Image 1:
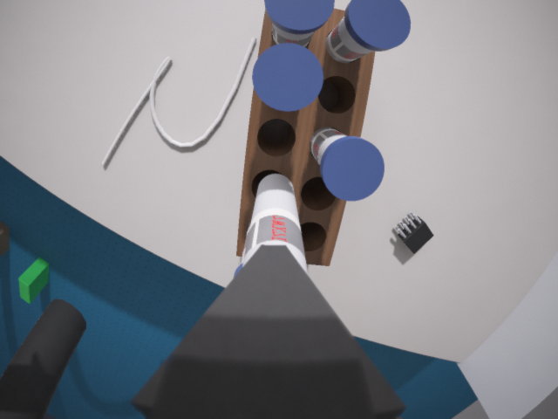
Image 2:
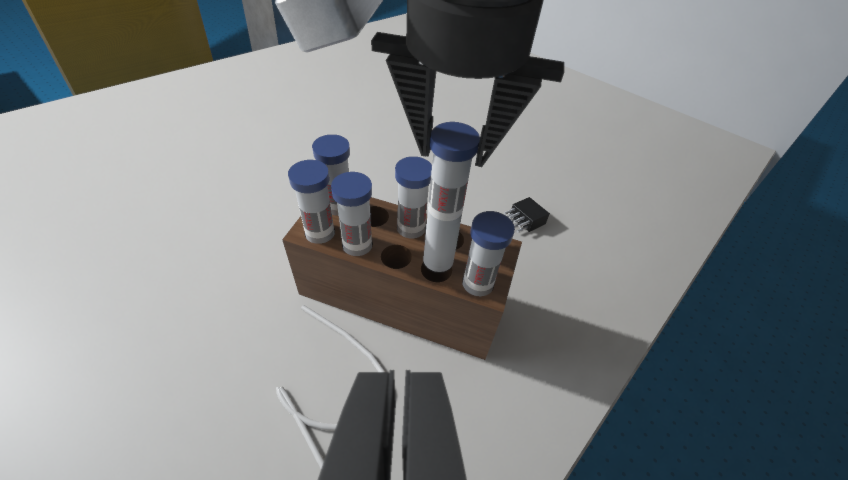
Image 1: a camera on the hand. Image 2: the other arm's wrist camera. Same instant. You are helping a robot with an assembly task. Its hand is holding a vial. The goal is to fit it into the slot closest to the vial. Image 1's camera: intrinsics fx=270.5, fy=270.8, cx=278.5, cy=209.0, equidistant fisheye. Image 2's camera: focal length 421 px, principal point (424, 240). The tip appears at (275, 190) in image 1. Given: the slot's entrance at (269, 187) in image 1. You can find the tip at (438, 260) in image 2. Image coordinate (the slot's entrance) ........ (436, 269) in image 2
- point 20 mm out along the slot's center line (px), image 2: (438, 252)
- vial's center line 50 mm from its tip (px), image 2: (444, 214)
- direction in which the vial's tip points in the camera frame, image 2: [-0.06, 0.65, 0.76]
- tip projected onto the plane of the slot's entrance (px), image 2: (437, 265)
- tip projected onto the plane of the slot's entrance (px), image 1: (275, 187)

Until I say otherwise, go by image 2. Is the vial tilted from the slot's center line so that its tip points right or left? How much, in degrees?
left, 0.2 degrees
